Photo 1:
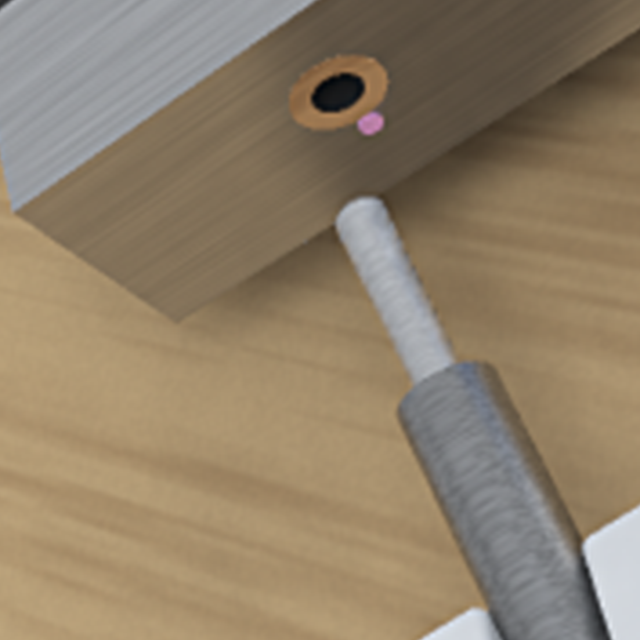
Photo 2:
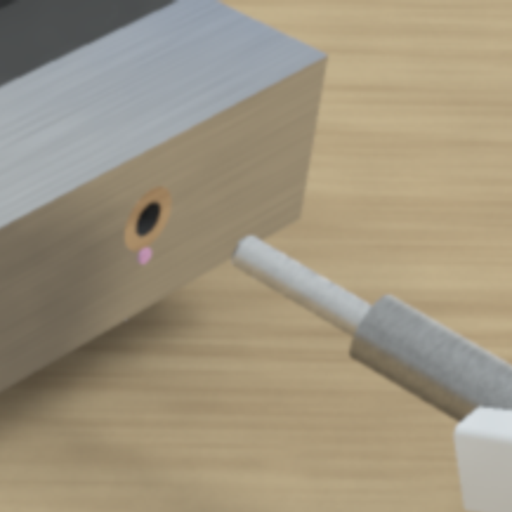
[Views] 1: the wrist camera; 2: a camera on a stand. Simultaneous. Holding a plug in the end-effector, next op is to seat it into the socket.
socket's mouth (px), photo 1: (338, 92)
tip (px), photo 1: (356, 210)
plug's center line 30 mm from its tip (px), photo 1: (512, 529)
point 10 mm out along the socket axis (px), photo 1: (368, 187)
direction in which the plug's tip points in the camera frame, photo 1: [-0.32, -0.85, 0.42]
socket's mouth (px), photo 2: (148, 218)
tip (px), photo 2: (239, 248)
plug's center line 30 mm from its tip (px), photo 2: (462, 380)
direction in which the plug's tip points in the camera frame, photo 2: [-0.74, -0.53, 0.41]
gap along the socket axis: 13.7 mm
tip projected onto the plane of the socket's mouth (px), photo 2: (148, 198)
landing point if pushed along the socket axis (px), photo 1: (315, 78)
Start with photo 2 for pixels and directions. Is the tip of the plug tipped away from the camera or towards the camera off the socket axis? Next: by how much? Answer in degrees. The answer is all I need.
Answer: towards, 8 deg
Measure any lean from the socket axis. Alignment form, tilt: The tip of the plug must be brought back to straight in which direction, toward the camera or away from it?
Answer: The tip must be brought back 8° away from the camera.
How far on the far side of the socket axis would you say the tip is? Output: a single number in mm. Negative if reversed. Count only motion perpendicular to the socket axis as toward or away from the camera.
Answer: -2.1
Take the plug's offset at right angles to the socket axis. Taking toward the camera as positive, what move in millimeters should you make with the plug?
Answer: -2.1 mm
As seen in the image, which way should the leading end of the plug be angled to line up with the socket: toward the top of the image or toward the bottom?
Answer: bottom
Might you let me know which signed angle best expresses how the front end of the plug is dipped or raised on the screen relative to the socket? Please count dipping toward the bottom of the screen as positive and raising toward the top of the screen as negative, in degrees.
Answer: -2°
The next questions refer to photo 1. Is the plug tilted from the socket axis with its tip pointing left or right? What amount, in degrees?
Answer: left, 7 deg
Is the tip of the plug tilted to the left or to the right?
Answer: The tip is tilted to the left.
